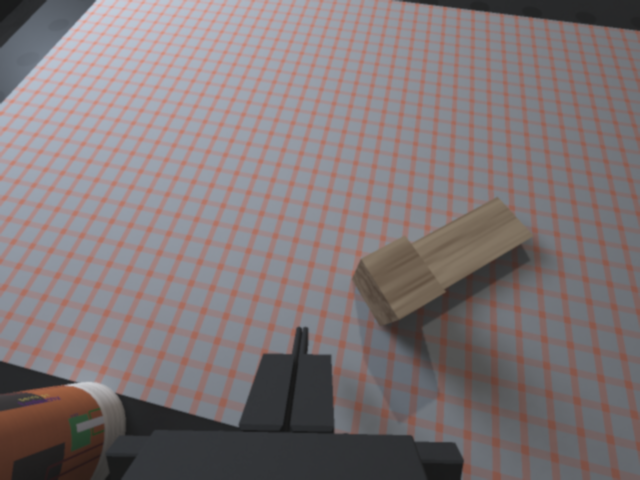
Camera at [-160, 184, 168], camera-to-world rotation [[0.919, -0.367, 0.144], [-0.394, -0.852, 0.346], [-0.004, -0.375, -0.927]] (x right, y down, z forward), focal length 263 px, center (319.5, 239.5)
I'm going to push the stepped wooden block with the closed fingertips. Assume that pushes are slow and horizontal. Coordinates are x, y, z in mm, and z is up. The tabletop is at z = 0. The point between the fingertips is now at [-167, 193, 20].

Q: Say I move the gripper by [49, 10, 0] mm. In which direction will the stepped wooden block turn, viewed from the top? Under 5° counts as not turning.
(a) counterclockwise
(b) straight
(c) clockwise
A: b

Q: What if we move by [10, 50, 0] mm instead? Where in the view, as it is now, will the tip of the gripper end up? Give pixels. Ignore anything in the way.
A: [287, 247]

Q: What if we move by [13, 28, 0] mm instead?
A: [306, 278]

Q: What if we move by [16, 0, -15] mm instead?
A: [328, 325]
